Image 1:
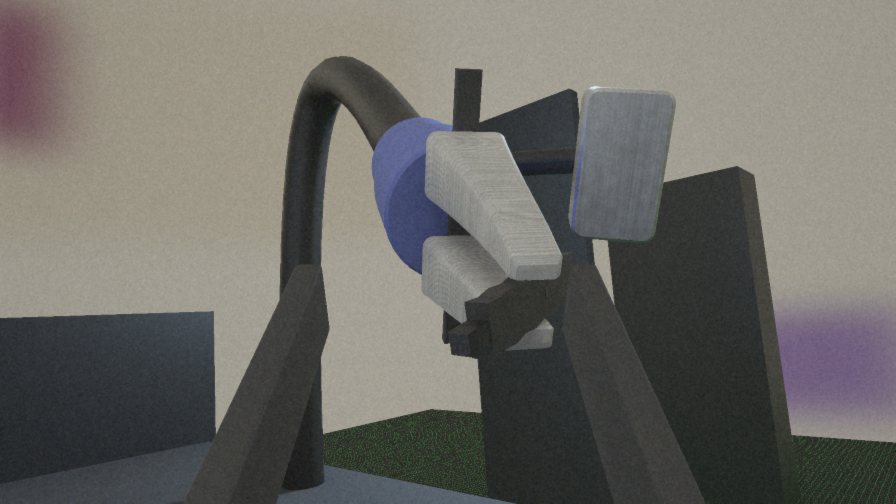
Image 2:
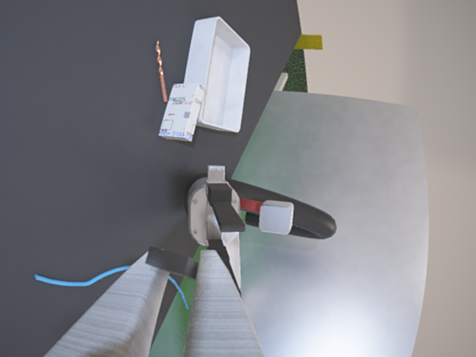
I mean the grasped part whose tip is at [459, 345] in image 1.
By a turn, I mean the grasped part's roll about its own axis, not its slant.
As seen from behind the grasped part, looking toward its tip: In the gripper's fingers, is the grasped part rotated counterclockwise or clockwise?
clockwise
